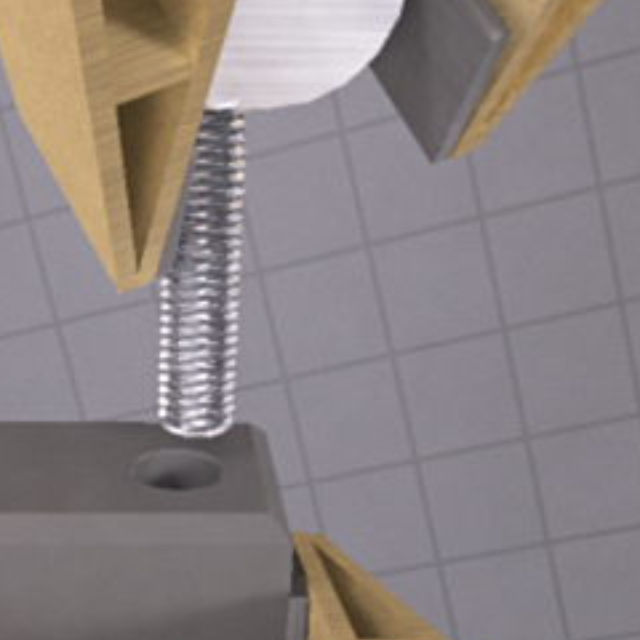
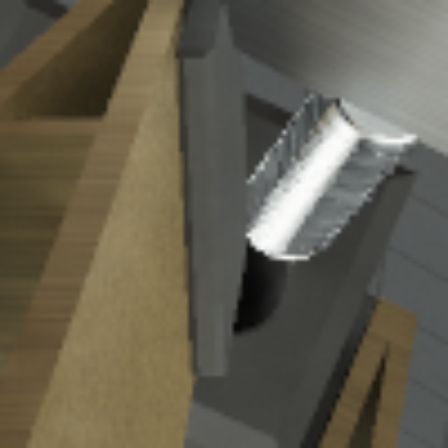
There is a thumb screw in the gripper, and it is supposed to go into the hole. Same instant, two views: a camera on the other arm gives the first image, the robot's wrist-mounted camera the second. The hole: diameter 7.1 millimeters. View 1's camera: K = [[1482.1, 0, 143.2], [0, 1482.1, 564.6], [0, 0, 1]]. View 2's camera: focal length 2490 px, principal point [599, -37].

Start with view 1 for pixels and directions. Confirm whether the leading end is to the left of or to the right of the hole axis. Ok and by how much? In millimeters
right, 1 mm

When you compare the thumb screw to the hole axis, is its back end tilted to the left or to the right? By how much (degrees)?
0 deg

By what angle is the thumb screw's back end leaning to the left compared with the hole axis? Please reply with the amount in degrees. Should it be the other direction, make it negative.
0

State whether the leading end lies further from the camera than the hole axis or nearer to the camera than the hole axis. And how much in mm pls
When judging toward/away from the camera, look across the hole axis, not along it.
further, 4 mm

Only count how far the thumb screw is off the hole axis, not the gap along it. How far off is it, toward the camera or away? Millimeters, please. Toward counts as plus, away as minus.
-4 mm
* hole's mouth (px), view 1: [177, 469]
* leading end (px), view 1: [195, 423]
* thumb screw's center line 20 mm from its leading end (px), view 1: [204, 172]
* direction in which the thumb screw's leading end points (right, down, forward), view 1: [-0.01, 0.88, 0.48]
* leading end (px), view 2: [288, 212]
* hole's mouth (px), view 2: [228, 271]
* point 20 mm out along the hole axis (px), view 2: [297, 184]
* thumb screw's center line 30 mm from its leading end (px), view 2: [413, 58]
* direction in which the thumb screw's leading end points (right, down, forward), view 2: [-0.31, 0.33, 0.89]
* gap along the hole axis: 2 mm
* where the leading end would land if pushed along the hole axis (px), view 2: [281, 220]
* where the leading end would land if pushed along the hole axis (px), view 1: [195, 447]

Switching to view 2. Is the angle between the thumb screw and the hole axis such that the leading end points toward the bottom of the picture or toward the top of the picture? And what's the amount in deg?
0 deg
